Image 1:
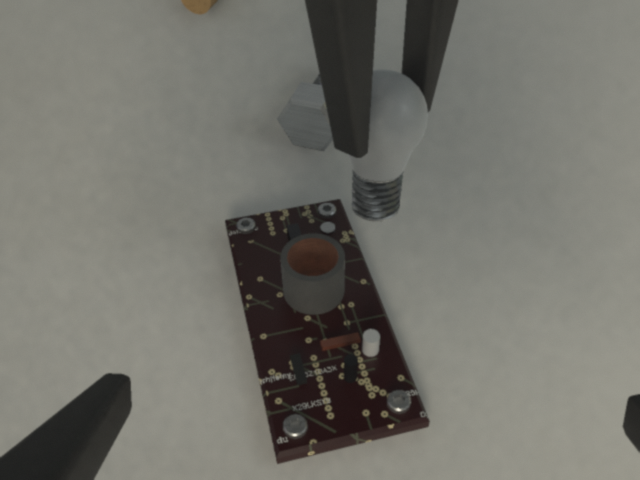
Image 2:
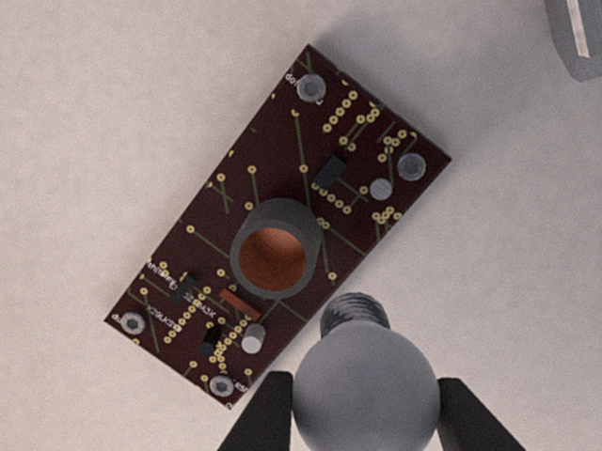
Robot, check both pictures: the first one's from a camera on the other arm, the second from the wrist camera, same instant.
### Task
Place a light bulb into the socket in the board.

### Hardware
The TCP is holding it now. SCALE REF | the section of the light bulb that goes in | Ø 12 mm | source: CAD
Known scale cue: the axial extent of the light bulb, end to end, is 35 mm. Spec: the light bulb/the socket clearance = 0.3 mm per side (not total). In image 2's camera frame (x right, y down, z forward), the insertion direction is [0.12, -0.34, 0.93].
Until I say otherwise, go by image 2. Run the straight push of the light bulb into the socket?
No. Tilt the light bulb's rear end 5° to the left and 5° away from the viewer, pivoting on its leading end. Move the light bulb 17 mm to the left and 4 mm toward the viewer. Then slide it straight in.
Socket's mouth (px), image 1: (312, 256)
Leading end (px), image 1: (375, 207)
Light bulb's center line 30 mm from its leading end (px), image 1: (382, 95)
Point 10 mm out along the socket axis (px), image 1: (311, 228)
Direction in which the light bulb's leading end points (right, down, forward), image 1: [0.01, 0.77, 0.64]
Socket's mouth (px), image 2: (272, 260)
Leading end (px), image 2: (354, 323)
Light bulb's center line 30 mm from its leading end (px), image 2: (368, 419)
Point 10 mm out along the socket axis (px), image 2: (262, 282)
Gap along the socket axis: 9 mm
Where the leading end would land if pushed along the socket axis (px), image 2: (356, 300)
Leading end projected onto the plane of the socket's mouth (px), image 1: (373, 233)
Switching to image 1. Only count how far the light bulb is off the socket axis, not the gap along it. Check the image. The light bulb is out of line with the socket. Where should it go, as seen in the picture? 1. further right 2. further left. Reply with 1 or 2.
2
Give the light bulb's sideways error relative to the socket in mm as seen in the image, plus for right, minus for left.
+15 mm
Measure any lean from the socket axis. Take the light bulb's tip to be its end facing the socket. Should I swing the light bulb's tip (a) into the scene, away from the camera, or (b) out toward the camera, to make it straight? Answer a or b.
a
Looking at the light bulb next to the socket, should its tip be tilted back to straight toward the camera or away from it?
Its tip should be tilted back away from the camera.
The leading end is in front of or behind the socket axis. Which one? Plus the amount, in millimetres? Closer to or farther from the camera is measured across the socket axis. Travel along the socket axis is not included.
Behind, 8 mm
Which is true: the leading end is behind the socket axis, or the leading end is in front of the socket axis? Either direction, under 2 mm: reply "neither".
Behind
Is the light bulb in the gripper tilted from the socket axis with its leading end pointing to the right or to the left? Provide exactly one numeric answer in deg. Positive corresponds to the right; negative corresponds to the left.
0
